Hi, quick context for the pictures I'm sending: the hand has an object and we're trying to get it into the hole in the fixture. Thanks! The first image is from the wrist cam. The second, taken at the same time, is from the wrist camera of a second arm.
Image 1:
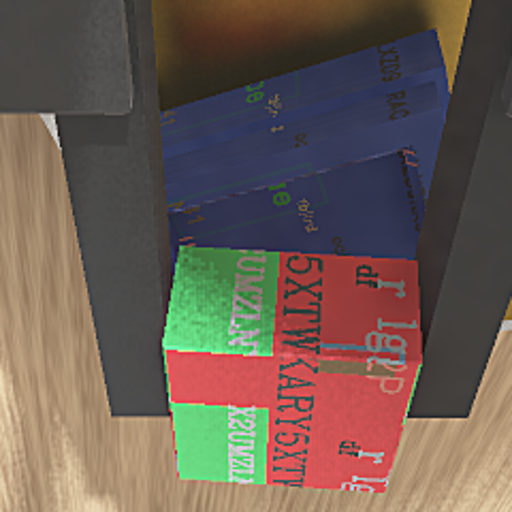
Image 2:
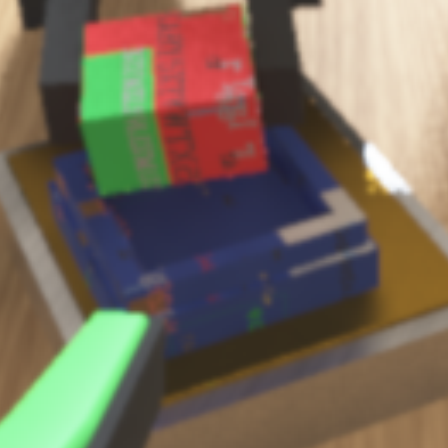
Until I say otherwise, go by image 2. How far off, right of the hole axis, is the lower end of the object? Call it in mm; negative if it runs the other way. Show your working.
Leading end at (181, 132), hole at (203, 187)
Gap along the axis ≈ 15.1 mm
Pushed straight in, it lands at (187, 183)
Its miss has a component of 15.5 px left
Scale that way ≈ 4.09 px/mm
Offset = 15.5 / 4.09 = 3.8 mm
Final answer: -3.8
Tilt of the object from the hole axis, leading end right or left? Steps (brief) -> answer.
Leading end at (181, 132)
20 mm back along its center line: (166, 64)
If it were straight, that would be at (172, 60)
The difference has a component of 6.3 px left
At about 4.35 px/mm, that's 6.3 / 4.35 = 1.4 mm
Its back end leans asin(1.4 / 20) = 4° that way, so its leading end points right
Final answer: right
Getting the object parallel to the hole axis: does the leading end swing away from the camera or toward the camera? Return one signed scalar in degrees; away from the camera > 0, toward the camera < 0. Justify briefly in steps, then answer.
Leading end at (181, 132)
20 mm back along its center line: (166, 64)
If it were straight, that would be at (172, 60)
The difference has a component of 2.9 px toward the camera
At about 2.23 px/mm, that's 2.9 / 2.23 = 1.3 mm
Its back end leans asin(1.3 / 20) = 4° that way, so its leading end points away from the camera
Final answer: -4
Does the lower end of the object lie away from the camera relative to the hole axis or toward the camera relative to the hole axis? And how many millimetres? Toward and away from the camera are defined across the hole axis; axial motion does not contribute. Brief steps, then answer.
Image 2: leading end at (181, 132), hole at (203, 187)
Image 1: leading end at (291, 328), hole at (309, 283)
Let g be the gap along the axis, d the offset away from image 2's camera, and s the offset to the right in image 2
s ≈ -3.8 mm
In image 2 it looks 13.8 mm out along the axis: 0.81 g + 0.59 d = 13.8
In image 1 it looks 8.0 mm out along the axis: 0.68 g - 0.73 d + 0.05 s = 8.0
Solving: g = 15.0 mm, d = 2.8 mm
Final answer: away, 2.8 mm
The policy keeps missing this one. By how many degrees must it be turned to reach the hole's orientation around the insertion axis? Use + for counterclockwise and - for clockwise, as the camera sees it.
19°
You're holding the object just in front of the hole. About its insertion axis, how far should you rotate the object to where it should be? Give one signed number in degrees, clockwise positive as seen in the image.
-19°
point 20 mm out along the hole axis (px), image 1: (313, 359)
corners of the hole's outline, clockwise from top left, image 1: (155, 223), (404, 155), (443, 335), (236, 379)
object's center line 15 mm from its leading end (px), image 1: (287, 395)
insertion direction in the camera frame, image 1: [0.01, -0.79, 0.62]
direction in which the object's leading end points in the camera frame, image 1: [0.08, -0.82, 0.56]
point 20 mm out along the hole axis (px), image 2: (195, 119)
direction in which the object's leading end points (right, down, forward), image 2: [0.11, 0.76, 0.65]
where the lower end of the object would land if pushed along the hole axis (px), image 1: (289, 272)
